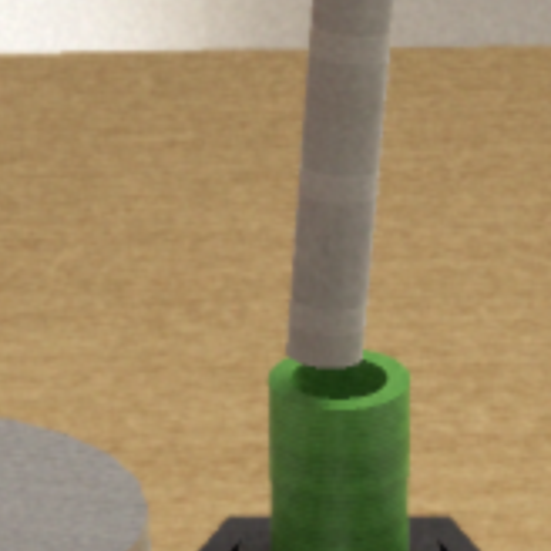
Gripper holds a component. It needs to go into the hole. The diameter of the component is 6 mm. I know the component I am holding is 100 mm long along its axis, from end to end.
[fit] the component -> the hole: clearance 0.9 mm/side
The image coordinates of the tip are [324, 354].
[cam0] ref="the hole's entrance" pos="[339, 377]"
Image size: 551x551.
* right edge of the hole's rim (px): [387, 377]
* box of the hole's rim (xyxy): [290, 357, 387, 399]
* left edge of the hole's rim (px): [290, 377]
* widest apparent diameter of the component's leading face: 76 px
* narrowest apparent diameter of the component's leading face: 27 px
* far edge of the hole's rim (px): [339, 356]
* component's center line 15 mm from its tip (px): [339, 169]
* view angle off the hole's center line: 64.1°
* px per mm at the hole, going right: 12.6
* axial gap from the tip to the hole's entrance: 3 mm
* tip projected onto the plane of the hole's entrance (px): [324, 383]
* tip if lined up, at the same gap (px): [339, 348]

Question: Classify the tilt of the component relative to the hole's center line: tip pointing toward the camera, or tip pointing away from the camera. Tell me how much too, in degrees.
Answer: 4.8° toward

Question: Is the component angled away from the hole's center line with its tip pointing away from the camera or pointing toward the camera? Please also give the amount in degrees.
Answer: 4.8° toward

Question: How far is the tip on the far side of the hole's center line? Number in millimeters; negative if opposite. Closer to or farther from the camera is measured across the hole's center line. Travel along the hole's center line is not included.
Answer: -1

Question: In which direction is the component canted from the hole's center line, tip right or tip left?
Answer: left

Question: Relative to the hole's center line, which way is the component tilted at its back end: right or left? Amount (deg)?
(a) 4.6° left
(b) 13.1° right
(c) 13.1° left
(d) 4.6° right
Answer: d
